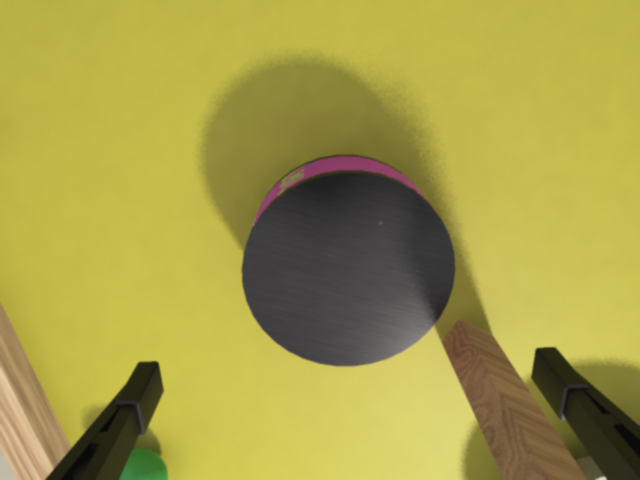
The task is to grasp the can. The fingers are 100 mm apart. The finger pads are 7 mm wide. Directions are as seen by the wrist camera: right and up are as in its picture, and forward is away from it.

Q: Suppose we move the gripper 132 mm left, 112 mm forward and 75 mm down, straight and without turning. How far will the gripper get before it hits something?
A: All the way

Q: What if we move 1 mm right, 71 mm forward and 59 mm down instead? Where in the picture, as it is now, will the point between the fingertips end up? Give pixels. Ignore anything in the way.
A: (340, 464)

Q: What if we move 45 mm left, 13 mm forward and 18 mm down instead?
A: (192, 418)
